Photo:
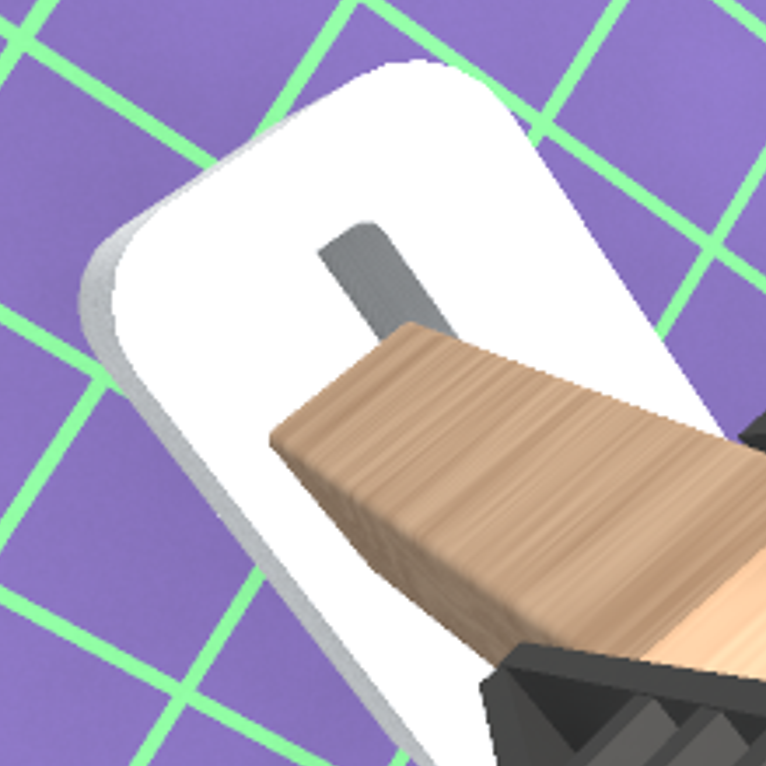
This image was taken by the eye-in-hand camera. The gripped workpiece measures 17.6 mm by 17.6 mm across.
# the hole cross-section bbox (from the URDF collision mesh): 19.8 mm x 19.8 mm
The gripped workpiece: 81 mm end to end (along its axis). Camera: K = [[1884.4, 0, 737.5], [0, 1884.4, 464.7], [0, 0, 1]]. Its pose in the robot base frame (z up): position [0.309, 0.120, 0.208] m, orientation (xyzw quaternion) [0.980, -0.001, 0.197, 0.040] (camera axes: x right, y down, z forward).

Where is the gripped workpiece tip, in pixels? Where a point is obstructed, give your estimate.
(393, 447)
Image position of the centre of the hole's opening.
(352, 352)
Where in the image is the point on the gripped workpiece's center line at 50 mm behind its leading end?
(602, 569)
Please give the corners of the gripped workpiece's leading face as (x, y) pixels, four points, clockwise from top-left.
(268, 437), (409, 323), (510, 457), (377, 570)
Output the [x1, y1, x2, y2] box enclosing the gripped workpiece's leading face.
[268, 323, 510, 570]
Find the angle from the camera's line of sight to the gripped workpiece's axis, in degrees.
20°
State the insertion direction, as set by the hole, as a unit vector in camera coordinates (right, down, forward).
[-0.39, -0.08, 0.92]
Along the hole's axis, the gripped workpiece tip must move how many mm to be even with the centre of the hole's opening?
Hard to tell when looking along the axis: probably 6 to 27 mm. A look from the side would settle it.
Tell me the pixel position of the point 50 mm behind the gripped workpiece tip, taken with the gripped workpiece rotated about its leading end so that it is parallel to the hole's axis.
(550, 497)
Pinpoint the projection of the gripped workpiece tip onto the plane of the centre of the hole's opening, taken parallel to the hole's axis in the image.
(367, 439)
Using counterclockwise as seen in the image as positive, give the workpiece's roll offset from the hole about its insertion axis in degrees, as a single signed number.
3
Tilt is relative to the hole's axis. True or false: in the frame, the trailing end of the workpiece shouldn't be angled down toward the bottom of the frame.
True
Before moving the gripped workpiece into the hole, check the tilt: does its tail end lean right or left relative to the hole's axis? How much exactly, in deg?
right, 4°
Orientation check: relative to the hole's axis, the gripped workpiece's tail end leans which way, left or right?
right
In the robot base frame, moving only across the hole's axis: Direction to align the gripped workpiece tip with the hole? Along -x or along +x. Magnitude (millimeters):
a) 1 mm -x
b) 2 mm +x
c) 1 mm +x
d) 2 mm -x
d
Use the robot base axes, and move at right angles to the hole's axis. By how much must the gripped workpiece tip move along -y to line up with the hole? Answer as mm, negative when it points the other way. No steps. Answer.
-9
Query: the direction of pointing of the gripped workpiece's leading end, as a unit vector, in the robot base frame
[-0.08, 0.10, -0.99]
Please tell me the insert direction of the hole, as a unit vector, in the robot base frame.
[0.00, 0.00, -1.00]
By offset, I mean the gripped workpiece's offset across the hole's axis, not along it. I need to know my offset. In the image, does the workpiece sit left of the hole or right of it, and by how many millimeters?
Right of it, 1 mm
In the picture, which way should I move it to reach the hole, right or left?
left
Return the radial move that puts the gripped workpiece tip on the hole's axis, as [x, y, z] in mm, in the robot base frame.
[-1.5, 8.7, 0.0]
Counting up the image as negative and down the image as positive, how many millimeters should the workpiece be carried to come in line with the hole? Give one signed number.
-9 mm
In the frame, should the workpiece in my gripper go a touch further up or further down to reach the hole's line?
up
